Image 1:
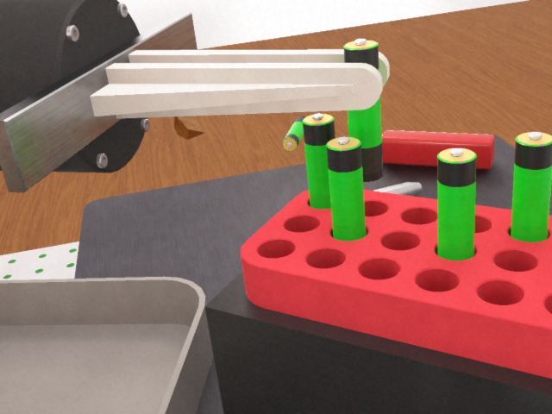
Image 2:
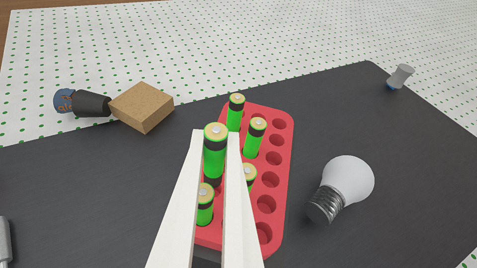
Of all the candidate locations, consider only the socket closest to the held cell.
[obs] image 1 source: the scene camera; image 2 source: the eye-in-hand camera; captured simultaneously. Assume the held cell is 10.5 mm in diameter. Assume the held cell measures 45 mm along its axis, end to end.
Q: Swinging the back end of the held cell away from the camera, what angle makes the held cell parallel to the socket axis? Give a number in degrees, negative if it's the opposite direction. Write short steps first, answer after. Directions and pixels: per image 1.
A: Lower end at [367, 176]
30 mm back along its center line: [362, 88]
If it were straight, that would be at [362, 88]
The difference has a component of 0.1 px away from the camera
At about 0.97 px/mm, that's 0.1 / 0.97 = 0.1 mm
Its back end leans asin(0.1 / 30) = 0° that way
Answer: 0
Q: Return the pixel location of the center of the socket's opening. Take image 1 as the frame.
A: [370, 207]
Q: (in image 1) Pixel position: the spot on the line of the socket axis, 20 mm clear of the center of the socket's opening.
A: [367, 153]
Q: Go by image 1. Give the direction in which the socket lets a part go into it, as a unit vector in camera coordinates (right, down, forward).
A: [0.10, 0.89, 0.44]
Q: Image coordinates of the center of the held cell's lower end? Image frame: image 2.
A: [212, 180]
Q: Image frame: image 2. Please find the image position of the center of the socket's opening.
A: [212, 188]
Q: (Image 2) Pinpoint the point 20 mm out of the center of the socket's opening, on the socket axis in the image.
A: [213, 172]
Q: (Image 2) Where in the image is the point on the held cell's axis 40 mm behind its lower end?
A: [215, 136]
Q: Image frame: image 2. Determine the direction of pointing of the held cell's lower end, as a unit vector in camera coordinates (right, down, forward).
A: [-0.12, 0.62, 0.77]
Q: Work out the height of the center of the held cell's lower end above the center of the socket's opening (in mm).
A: 11.7 mm
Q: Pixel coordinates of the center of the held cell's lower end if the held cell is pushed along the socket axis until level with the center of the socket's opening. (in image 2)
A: [211, 189]
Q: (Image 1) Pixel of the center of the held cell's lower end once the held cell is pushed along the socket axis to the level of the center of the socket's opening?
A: [368, 207]
